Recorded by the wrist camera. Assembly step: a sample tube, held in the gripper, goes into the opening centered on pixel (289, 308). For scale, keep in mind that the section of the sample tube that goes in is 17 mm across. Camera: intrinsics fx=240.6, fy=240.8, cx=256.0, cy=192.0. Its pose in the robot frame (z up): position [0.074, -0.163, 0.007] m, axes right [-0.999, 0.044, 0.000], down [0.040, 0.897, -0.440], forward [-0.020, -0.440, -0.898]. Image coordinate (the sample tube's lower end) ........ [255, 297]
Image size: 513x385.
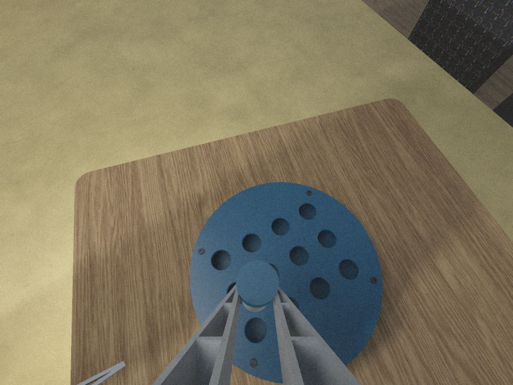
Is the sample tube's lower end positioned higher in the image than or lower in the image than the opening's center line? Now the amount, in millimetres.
higher, 5.9 mm

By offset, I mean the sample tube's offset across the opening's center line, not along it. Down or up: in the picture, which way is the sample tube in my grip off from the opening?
up

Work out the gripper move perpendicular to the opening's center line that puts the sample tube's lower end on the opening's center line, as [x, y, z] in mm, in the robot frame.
[-27.5, 7.1, 0.0]

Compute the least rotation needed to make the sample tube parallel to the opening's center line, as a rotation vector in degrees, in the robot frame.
[-6, 2, 0]

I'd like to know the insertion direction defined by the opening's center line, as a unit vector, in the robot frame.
[0.00, 0.00, -1.00]

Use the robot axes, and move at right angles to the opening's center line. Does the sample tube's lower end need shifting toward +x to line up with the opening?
no

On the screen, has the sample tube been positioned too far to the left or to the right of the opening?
It has been positioned too far to the left.

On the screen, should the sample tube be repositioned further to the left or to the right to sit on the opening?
It should be repositioned further to the right.

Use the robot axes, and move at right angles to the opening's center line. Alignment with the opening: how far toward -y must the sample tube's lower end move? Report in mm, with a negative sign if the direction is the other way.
-7.1

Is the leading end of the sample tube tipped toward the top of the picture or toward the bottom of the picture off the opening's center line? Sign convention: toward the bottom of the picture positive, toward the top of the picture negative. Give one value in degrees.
6

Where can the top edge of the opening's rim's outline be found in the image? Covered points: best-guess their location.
[288, 297]

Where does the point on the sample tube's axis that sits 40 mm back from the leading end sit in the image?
[257, 283]

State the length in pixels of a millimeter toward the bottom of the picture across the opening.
1.3

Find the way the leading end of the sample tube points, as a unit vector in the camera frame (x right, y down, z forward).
[-0.03, 0.53, 0.85]

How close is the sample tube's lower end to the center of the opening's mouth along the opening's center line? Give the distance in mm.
Unclear from nearly end-on: roughly 49 to 73 mm. A look from the side would settle it.

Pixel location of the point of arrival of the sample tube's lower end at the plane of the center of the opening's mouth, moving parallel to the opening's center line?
[255, 300]

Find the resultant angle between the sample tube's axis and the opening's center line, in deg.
6 deg
